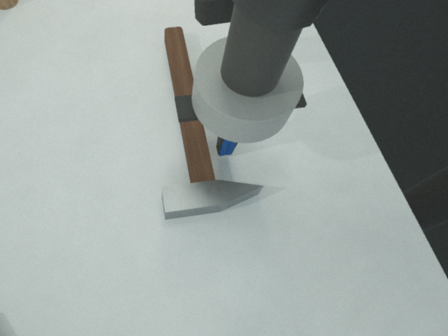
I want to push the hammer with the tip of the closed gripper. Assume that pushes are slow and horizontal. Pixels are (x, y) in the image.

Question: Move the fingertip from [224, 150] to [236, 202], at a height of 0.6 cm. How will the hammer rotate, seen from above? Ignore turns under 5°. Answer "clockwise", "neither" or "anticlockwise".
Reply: clockwise
